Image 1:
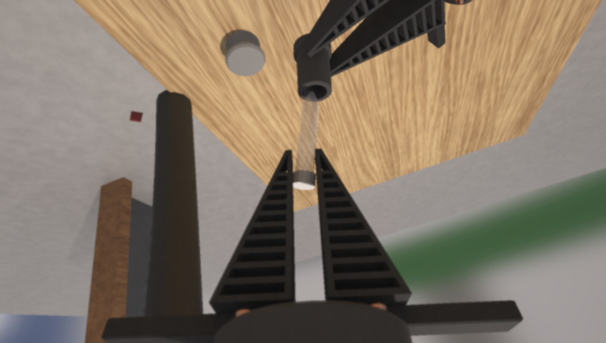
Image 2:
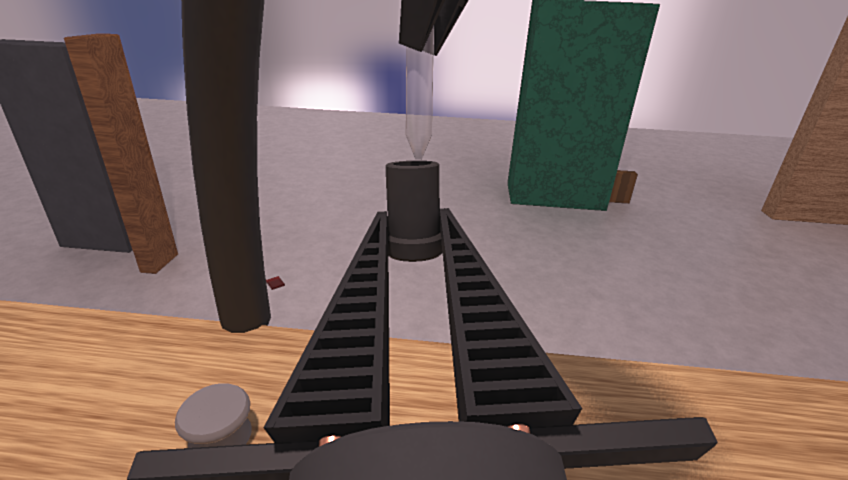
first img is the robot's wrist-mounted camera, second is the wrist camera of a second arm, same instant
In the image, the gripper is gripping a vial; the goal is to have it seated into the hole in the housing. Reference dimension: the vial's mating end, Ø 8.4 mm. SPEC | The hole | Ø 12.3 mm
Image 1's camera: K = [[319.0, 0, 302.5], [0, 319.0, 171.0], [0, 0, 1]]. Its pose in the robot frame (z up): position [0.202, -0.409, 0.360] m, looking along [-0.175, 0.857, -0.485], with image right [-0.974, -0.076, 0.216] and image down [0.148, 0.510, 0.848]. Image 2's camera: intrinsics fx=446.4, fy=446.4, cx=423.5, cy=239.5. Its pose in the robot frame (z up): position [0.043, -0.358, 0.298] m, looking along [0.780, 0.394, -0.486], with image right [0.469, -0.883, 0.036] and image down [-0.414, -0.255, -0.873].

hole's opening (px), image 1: (315, 92)
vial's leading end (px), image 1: (311, 92)
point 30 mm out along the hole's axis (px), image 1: (318, 145)
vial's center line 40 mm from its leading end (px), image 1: (305, 167)
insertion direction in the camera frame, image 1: [-0.04, -0.93, 0.37]
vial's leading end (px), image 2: (418, 159)
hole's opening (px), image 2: (412, 163)
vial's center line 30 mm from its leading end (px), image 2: (419, 60)
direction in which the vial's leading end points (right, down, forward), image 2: [-0.02, 0.99, 0.17]
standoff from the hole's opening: 1 mm
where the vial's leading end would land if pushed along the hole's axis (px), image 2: (418, 162)
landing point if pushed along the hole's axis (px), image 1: (311, 90)
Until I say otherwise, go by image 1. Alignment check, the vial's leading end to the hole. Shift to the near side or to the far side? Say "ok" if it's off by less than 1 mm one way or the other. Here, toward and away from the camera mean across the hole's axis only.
far side
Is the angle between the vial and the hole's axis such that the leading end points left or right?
right
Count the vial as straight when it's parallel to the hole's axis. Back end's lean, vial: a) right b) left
b
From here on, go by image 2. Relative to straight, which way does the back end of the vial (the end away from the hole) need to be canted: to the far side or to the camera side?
Camera side
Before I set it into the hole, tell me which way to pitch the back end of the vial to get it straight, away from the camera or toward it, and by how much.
Toward the camera by 7°
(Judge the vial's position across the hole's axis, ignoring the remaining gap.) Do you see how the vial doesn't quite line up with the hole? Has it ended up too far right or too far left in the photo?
It's ended up too far right.
